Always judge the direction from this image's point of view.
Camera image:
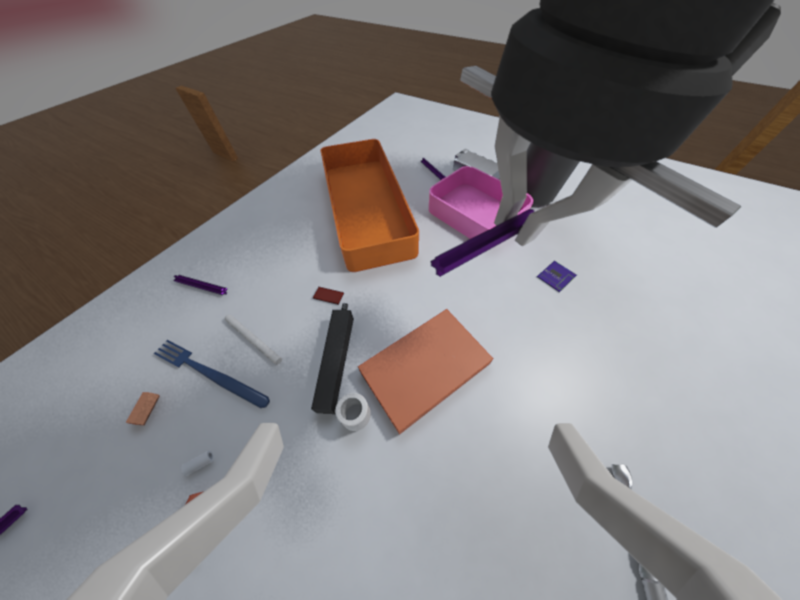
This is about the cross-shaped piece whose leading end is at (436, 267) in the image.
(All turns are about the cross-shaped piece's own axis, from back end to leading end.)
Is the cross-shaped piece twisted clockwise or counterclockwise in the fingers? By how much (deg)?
counterclockwise, 23°
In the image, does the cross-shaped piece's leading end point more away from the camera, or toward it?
toward
